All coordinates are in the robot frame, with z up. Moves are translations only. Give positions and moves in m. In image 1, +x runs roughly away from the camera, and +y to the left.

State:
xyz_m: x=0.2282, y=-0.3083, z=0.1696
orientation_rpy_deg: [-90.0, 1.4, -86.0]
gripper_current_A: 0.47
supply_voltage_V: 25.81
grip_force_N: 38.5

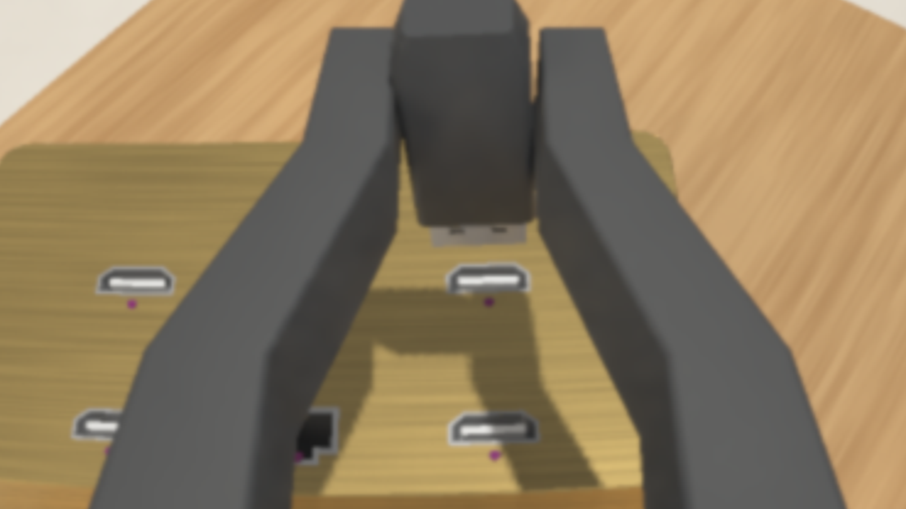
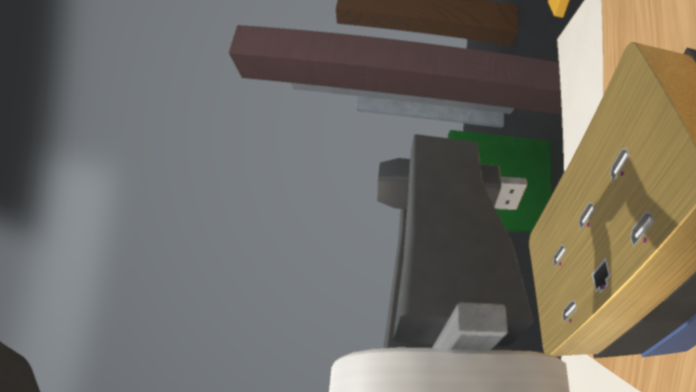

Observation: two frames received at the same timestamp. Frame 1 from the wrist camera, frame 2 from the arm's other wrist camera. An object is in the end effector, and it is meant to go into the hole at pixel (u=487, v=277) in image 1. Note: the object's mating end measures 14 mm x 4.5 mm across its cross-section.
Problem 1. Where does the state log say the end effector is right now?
x=0.2282, y=-0.3083, z=0.1696
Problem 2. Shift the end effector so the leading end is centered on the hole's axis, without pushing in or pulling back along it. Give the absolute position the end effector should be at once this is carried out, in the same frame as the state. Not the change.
x=0.2459, y=-0.3081, z=0.1696
